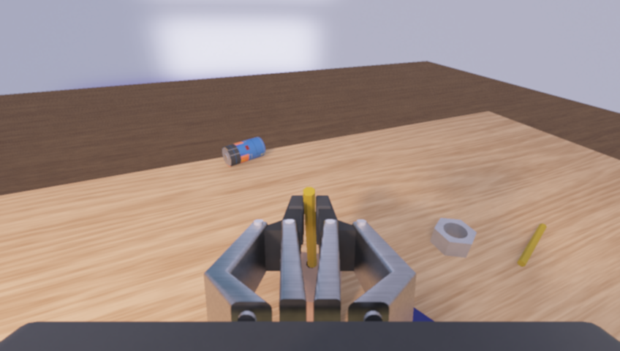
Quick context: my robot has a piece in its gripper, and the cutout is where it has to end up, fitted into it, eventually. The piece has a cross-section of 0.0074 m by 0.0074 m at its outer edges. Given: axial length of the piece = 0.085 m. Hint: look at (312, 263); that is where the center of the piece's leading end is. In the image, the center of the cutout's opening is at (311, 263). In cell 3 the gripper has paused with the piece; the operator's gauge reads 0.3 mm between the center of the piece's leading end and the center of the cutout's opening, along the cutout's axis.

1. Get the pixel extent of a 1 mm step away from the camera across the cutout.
1.1
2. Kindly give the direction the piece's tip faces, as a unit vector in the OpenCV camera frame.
[0.03, 0.73, 0.69]
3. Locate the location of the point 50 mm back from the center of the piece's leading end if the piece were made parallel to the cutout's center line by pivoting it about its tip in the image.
(312, 223)
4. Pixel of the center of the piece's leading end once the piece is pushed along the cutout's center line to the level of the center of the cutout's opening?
(312, 263)
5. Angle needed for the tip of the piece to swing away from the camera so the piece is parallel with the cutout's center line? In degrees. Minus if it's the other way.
-2
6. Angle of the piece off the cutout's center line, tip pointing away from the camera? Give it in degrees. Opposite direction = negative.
2
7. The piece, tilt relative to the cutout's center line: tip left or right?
right
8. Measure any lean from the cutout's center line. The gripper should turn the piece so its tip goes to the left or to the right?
So the tip goes to the left.
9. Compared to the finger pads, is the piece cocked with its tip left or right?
right
